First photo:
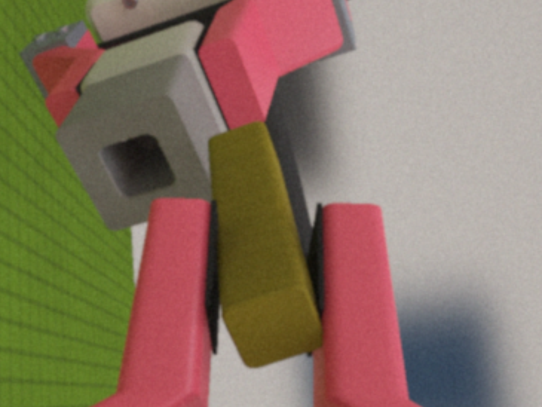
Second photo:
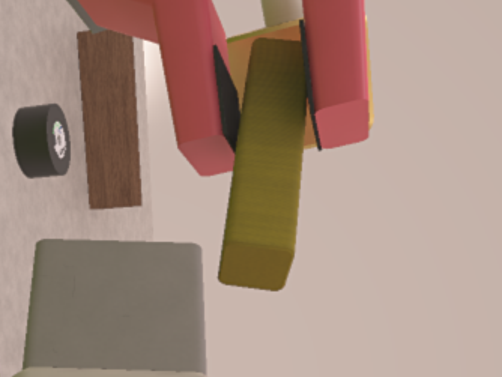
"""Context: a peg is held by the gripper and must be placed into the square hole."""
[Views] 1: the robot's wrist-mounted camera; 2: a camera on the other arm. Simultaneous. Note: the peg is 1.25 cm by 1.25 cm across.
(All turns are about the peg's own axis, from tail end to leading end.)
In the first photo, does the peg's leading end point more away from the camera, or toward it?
Away

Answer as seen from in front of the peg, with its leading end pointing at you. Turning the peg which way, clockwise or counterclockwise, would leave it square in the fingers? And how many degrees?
19.7° counterclockwise

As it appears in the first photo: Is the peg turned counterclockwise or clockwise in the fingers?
Counterclockwise
